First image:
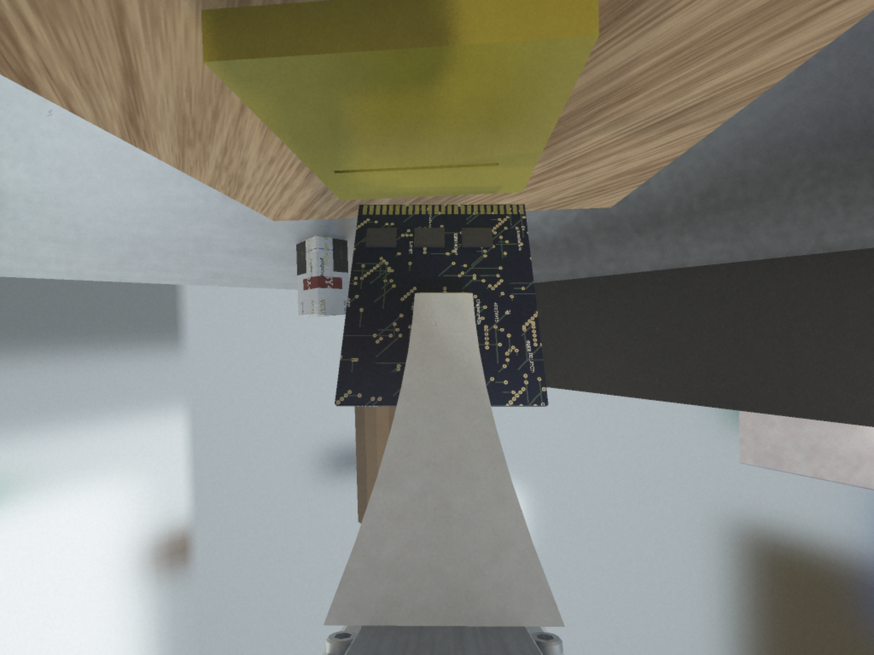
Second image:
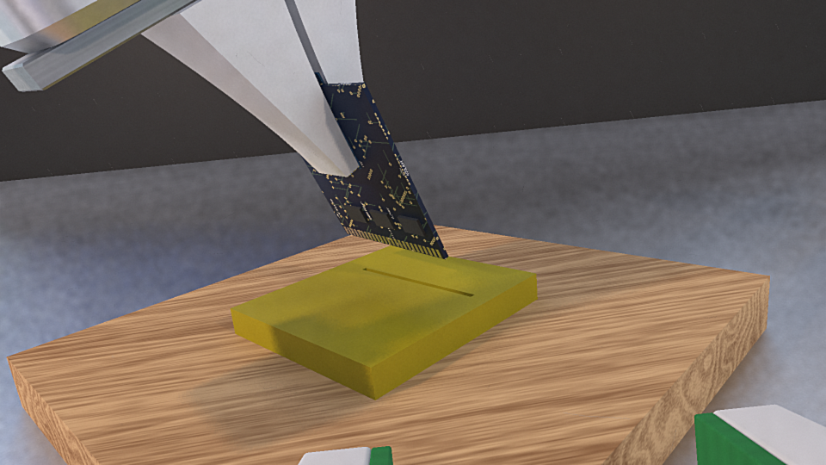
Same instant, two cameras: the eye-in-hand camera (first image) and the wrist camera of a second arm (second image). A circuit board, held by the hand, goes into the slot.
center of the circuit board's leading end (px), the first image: (441, 205)
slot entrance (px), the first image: (415, 168)
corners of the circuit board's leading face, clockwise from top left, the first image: (361, 204), (522, 203), (521, 207), (362, 208)
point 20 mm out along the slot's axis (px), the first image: (416, 232)
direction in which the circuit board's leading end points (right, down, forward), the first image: [0.00, -0.91, 0.41]
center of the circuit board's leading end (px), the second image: (393, 244)
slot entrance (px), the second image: (413, 281)
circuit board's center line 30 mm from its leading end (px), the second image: (356, 174)
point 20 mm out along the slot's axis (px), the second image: (407, 225)
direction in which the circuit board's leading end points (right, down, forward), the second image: [0.39, 0.75, 0.53]
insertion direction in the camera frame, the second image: [0.10, 0.96, 0.27]
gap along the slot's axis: 12 mm
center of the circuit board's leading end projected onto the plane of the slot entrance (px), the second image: (397, 276)
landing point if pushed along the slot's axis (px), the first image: (440, 167)

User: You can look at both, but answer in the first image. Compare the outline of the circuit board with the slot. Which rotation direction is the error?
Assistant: Clockwise

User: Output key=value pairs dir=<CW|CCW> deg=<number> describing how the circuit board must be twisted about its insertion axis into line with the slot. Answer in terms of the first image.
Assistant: dir=CCW deg=2.9

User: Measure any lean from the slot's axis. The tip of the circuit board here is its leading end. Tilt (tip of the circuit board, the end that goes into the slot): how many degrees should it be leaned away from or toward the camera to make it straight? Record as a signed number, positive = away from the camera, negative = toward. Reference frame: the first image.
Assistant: -25.1°

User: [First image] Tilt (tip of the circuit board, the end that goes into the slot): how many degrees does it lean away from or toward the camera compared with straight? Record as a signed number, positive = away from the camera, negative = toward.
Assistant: 25.1°

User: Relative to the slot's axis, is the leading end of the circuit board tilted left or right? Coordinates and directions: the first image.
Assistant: right

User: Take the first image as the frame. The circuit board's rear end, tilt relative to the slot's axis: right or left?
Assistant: left

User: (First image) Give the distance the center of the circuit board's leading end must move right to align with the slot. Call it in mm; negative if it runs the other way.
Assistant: -8

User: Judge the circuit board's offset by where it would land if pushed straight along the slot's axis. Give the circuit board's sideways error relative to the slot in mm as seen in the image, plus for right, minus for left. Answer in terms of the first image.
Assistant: +8 mm

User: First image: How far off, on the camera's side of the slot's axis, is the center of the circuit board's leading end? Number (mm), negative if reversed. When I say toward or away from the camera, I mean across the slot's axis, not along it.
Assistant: 1

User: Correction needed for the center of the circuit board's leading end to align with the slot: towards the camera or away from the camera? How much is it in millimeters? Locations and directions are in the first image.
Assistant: away, 1 mm
